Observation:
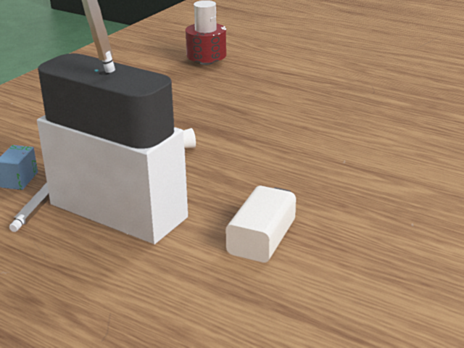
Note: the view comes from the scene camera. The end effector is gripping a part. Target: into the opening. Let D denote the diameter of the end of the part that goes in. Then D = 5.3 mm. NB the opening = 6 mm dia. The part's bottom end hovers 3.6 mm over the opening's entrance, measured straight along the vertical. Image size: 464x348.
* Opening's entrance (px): (104, 73)
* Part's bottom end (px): (110, 70)
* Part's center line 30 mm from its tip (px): (94, 18)
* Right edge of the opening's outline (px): (109, 72)
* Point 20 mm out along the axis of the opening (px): (100, 38)
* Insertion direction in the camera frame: [0.01, 0.86, 0.51]
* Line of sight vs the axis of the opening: 68°
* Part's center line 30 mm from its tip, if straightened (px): (104, 17)
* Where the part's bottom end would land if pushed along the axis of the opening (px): (110, 76)

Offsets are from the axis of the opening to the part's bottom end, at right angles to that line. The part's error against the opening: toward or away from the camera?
Toward

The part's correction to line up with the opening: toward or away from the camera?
Away

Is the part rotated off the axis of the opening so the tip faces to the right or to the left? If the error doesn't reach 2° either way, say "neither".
Right

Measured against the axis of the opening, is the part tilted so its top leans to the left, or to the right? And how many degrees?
Left, 10°
